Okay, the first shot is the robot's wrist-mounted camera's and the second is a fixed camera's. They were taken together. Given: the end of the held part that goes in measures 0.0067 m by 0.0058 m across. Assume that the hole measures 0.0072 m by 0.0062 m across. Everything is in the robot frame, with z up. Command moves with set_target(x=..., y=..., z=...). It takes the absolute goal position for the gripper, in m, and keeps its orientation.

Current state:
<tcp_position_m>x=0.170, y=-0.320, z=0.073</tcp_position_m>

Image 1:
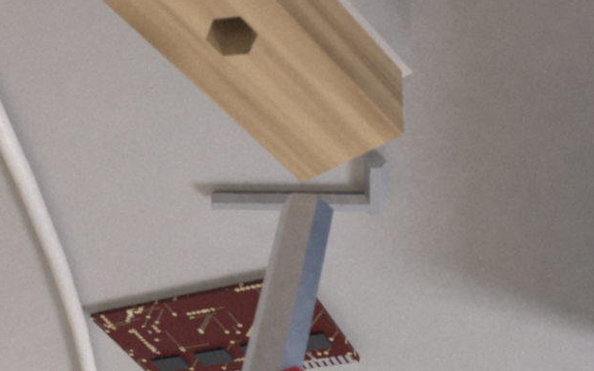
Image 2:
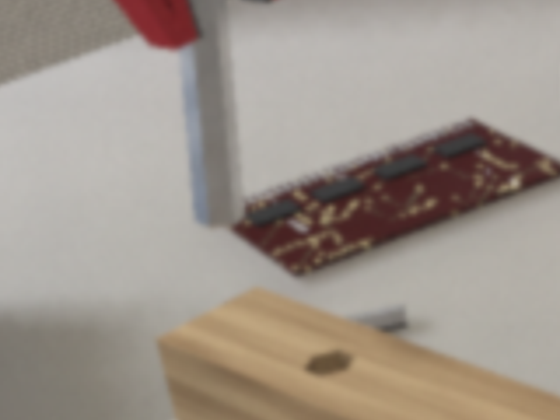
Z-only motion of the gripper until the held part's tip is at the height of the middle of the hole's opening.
set_target(x=0.170, y=-0.320, z=0.056)
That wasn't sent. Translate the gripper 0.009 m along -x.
set_target(x=0.161, y=-0.320, z=0.073)
